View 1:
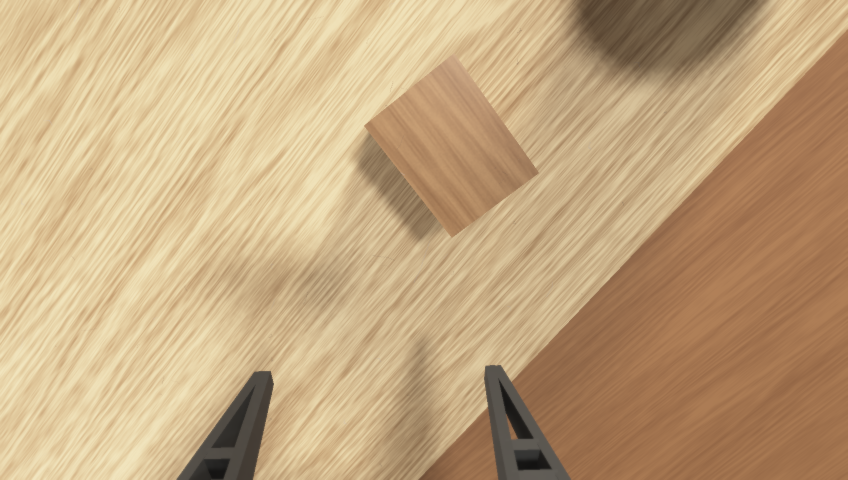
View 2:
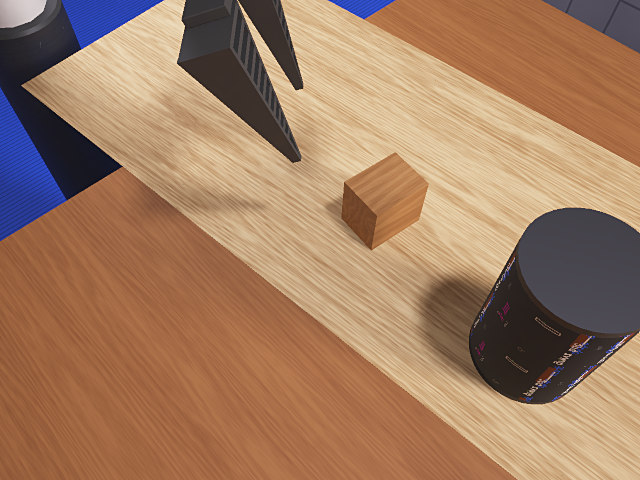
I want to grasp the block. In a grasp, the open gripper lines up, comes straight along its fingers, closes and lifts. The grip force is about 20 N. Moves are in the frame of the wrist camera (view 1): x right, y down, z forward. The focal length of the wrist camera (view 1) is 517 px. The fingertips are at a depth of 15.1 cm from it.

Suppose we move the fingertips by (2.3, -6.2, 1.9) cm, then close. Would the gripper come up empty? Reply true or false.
true
